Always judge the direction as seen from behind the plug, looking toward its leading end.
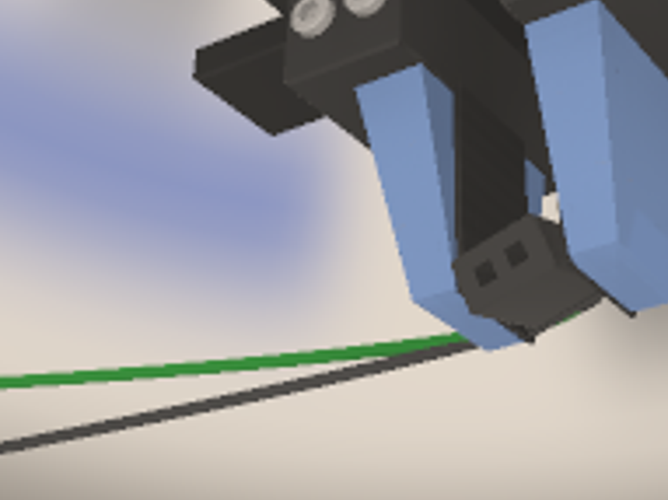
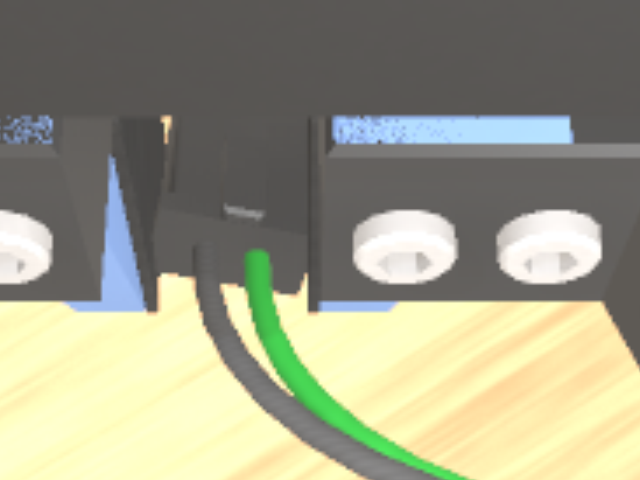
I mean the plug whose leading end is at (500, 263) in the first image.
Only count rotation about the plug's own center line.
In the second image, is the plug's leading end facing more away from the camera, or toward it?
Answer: away
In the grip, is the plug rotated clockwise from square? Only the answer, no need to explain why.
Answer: yes
